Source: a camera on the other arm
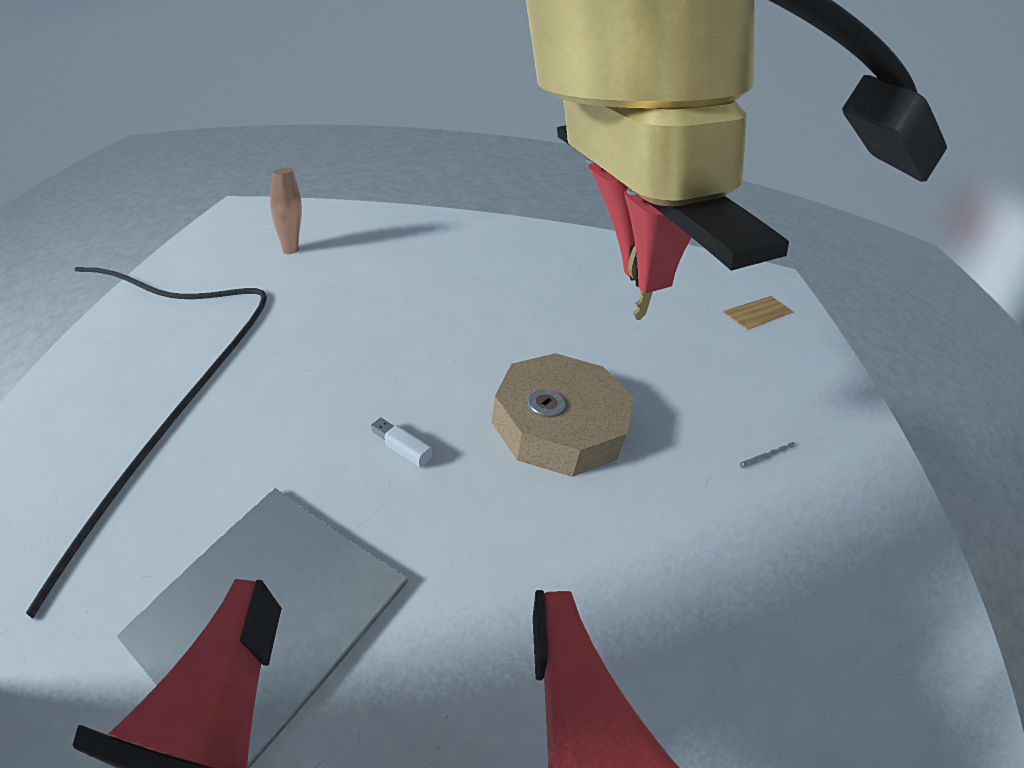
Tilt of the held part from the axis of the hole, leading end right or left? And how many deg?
0 degrees
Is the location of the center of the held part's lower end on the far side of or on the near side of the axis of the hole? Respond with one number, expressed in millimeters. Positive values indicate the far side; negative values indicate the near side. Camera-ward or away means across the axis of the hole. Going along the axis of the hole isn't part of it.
-15.7
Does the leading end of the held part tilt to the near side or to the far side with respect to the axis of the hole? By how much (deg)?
0 degrees
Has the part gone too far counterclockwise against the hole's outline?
No
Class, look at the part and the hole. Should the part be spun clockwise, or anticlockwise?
anticlockwise
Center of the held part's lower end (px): (637, 318)
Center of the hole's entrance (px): (546, 401)
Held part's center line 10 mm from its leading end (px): (642, 299)
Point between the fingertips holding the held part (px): (647, 279)
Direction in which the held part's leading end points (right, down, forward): [-0.11, 0.75, 0.66]
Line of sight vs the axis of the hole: 49 degrees
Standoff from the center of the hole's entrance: 75.1 mm
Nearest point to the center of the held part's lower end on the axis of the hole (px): (570, 284)
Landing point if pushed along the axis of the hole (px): (601, 436)
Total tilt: 0 degrees
